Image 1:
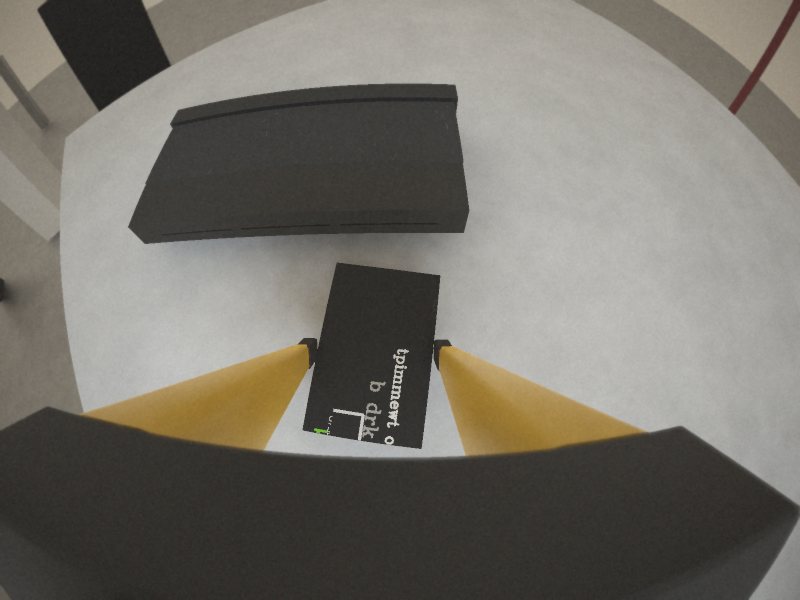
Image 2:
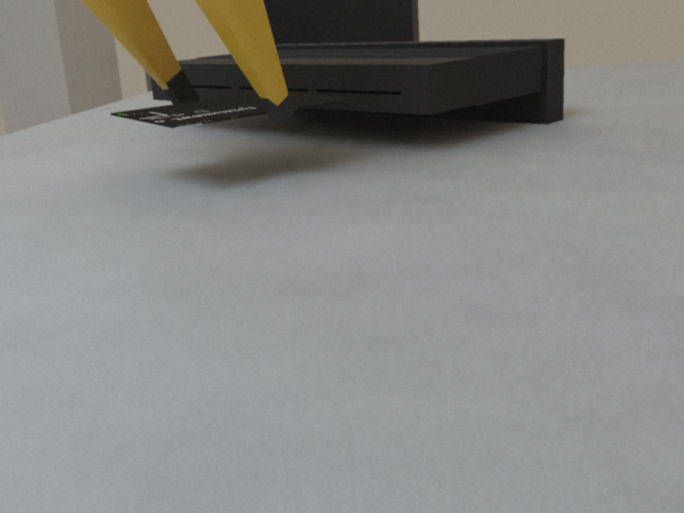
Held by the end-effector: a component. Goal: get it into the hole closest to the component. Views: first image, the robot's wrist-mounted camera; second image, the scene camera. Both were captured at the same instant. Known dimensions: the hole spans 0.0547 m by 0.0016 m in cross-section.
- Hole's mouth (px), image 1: (388, 223)
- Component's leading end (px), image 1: (388, 268)
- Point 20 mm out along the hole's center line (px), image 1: (388, 254)
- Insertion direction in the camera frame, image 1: [0.00, -0.91, 0.41]
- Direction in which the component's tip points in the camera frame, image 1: [0.13, -0.91, 0.40]
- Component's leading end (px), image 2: (313, 94)
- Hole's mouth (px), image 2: (356, 91)
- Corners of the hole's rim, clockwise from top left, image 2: (317, 89), (399, 91), (399, 95), (317, 92)
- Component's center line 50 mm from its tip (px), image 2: (218, 108)
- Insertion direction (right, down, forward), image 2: [0.68, -0.25, 0.69]
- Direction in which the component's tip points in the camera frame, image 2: [0.77, -0.23, 0.60]
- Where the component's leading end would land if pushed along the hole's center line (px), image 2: (356, 87)
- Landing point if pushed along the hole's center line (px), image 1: (388, 221)
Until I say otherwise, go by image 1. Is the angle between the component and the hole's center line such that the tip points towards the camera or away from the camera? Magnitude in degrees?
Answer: Towards, 0.4 degrees
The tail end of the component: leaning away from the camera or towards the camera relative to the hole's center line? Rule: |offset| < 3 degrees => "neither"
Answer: neither
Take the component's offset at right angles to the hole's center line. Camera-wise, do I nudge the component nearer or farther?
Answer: farther
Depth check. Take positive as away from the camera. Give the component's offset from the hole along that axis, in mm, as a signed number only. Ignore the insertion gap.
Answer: -2.0
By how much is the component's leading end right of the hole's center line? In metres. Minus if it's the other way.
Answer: 0.0000
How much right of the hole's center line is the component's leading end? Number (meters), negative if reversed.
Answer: 0.0000
